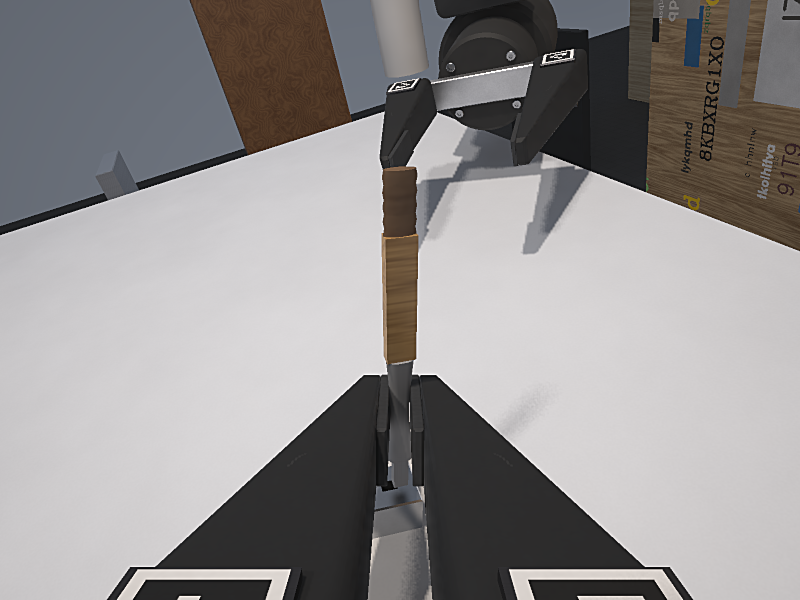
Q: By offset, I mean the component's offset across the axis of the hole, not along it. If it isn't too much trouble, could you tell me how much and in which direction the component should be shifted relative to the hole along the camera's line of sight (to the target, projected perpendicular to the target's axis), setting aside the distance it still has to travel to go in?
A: 1.4 mm away from the camera
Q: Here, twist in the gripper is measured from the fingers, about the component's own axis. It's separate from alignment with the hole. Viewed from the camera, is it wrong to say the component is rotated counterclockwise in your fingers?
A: No
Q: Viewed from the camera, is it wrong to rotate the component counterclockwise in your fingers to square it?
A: Yes
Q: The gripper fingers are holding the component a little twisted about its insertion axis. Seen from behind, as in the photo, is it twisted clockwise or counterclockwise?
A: Counterclockwise
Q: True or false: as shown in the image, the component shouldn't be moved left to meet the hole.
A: False
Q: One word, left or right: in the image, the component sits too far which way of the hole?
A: right
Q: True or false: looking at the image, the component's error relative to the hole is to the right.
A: True
